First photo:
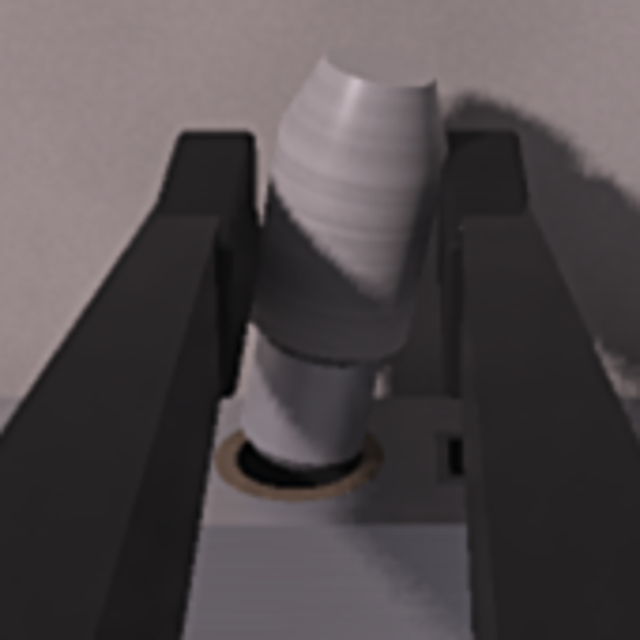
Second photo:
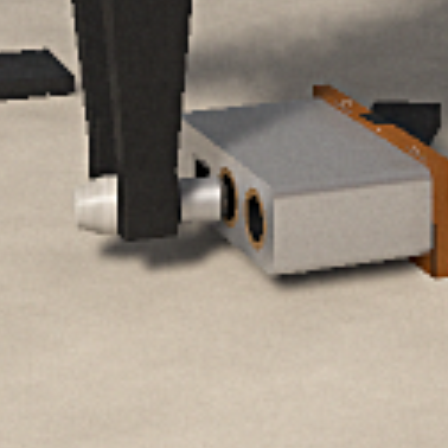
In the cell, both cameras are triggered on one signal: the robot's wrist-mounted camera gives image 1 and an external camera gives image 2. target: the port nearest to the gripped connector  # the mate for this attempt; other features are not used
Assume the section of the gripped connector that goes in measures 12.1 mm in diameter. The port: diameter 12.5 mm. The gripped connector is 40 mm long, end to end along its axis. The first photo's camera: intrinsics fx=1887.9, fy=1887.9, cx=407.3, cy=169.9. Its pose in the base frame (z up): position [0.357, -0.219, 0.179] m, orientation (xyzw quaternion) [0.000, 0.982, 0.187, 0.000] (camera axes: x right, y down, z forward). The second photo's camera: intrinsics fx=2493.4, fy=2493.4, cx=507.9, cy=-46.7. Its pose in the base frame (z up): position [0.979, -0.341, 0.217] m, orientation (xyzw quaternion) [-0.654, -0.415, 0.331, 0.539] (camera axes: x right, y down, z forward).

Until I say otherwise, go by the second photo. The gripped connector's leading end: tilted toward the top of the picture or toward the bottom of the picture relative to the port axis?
down
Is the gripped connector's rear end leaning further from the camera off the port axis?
yes
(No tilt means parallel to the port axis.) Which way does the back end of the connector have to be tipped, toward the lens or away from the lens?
Toward the lens
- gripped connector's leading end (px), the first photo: (299, 447)
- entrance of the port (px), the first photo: (299, 457)
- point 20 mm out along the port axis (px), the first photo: (294, 270)
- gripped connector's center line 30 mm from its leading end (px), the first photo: (358, 165)
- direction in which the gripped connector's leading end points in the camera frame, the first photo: [-0.20, 0.91, 0.35]
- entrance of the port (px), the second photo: (228, 197)
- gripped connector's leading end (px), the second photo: (224, 198)
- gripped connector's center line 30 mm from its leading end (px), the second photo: (112, 205)
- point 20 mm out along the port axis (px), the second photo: (156, 206)
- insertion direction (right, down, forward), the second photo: [0.90, -0.08, 0.43]
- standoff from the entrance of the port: 1 mm
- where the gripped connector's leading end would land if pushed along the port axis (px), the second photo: (228, 197)
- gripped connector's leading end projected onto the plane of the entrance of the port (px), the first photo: (299, 456)
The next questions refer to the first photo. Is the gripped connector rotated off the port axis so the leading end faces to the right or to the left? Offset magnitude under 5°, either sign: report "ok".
left
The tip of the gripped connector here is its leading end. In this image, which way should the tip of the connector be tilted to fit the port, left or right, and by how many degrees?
Right, 12 degrees
